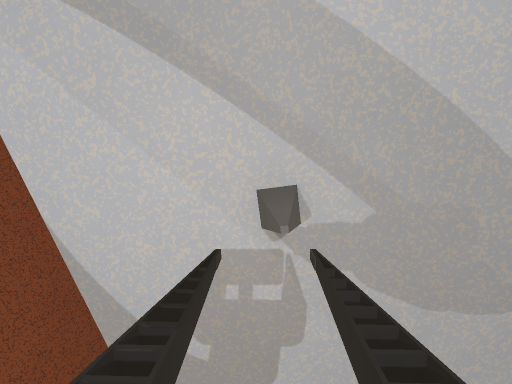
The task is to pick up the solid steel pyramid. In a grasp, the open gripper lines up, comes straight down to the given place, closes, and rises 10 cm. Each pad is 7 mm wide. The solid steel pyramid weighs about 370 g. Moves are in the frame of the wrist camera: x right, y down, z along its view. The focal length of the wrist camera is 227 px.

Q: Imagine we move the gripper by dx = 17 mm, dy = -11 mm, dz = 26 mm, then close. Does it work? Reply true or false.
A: true

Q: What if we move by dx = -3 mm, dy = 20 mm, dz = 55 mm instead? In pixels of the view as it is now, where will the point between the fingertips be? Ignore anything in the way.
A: (259, 259)

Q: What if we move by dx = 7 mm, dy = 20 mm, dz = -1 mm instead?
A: (275, 285)

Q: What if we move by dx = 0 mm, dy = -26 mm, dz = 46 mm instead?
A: (262, 208)

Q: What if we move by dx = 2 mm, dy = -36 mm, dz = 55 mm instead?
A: (265, 196)

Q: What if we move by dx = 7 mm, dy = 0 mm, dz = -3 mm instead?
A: (276, 255)

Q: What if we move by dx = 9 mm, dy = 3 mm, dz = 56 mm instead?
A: (273, 240)

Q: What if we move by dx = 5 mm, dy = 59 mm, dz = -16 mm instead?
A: (275, 362)

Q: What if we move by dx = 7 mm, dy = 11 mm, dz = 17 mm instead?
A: (273, 262)
